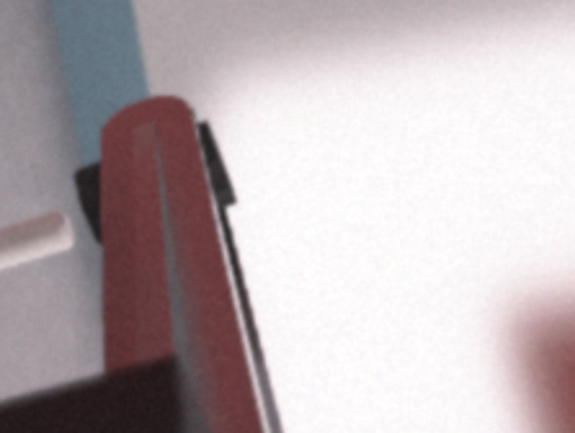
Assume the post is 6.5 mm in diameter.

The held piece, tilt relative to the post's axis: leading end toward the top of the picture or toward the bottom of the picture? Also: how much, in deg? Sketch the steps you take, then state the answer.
Leading end at (90, 210)
20 mm back along its center line: (208, 165)
If it were straight, that would be at (211, 172)
The difference has a component of 7.6 px toward the top of the picture
At about 6.44 px/mm, that's 7.6 / 6.44 = 1.2 mm
Its back end leans asin(1.2 / 20) = 3° that way, so its leading end points toward the bottom of the picture
Answer: down, 3 deg
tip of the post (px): (68, 227)
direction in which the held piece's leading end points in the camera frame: [-0.91, 0.35, 0.21]
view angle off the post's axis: 77 deg
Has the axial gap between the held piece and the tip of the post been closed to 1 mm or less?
no
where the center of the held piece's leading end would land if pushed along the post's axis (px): (60, 219)
